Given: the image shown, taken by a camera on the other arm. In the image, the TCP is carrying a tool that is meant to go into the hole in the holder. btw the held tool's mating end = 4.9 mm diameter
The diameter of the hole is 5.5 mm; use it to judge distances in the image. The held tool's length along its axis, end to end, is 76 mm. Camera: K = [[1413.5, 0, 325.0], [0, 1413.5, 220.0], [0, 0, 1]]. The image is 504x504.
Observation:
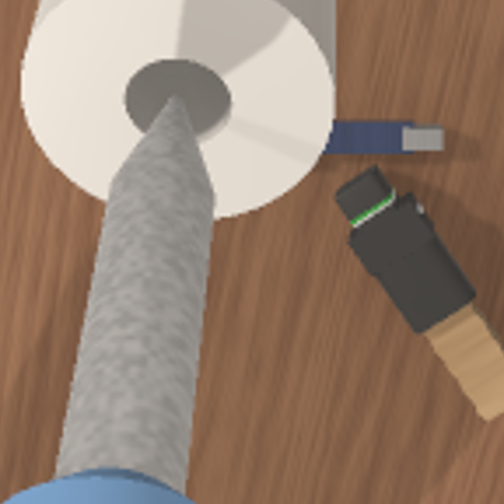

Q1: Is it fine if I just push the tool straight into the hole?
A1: Yes. It's lined up and straight, so push it straight in.
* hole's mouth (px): (178, 103)
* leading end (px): (176, 102)
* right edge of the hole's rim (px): (231, 111)
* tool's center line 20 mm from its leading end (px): (132, 402)
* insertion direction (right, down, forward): [0.01, -0.66, 0.75]

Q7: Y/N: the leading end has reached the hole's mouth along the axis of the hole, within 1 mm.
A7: yes
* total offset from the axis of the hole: 0.2 mm
